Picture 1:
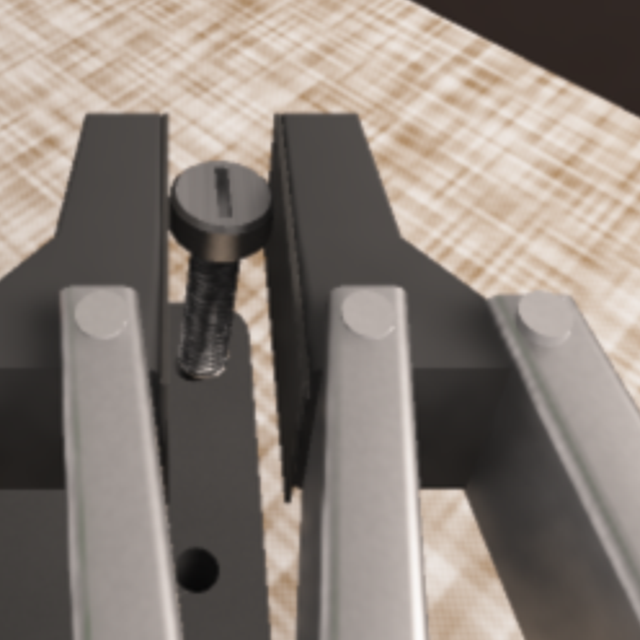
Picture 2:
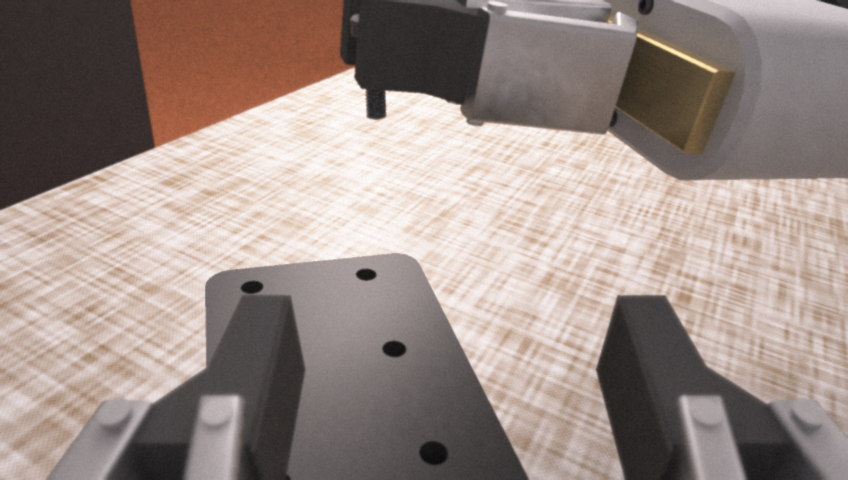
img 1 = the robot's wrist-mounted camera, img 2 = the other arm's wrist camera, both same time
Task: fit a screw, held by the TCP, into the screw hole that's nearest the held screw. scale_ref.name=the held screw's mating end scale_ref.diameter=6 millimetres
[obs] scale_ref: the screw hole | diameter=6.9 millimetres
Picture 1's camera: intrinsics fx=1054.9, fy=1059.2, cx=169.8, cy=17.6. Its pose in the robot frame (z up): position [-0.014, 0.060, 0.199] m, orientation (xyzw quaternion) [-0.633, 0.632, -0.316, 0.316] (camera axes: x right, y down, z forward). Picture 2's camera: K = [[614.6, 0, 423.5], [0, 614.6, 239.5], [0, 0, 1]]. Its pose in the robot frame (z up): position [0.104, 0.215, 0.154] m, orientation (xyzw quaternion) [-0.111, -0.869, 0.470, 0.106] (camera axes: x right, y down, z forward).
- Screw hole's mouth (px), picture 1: x=196, y=569
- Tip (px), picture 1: x=202, y=359
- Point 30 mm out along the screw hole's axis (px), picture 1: x=200, y=461
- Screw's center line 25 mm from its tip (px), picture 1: x=221, y=205
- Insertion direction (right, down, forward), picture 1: [0.00, 0.80, 0.60]
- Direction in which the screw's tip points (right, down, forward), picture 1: [-0.06, 0.84, 0.55]
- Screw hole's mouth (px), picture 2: x=366, y=274
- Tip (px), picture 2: x=376, y=116
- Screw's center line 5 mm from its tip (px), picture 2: x=375, y=99
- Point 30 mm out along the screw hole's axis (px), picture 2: x=369, y=194
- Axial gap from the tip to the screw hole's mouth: 54.7 mm
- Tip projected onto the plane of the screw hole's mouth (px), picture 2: x=369, y=274
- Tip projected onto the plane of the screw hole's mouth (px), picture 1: x=196, y=578

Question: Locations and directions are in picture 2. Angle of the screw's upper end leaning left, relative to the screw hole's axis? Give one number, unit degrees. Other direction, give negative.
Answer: +4.5

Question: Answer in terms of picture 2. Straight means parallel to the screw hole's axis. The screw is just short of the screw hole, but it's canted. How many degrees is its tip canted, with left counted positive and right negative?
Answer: -4.5°

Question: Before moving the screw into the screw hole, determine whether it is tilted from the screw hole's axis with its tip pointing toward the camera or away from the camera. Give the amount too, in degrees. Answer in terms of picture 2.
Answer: Toward, 2.7°

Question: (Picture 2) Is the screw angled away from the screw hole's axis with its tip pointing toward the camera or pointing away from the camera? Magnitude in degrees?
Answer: Toward, 2.7°
